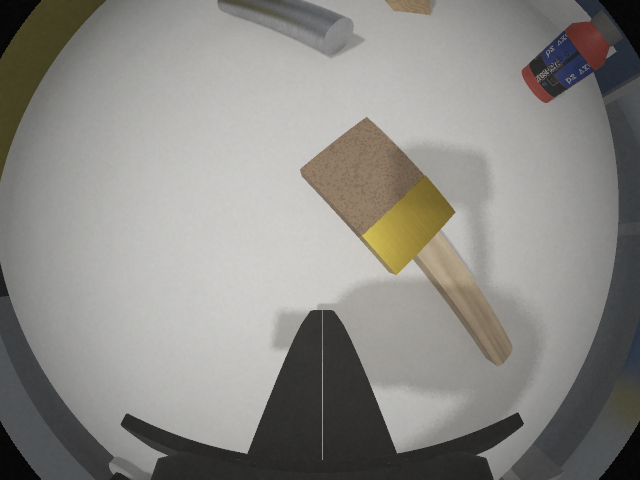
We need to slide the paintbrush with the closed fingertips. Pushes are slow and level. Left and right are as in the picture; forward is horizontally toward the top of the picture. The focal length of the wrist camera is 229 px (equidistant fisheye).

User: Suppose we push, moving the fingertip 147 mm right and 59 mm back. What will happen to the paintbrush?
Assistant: It slides along with almost no turn.
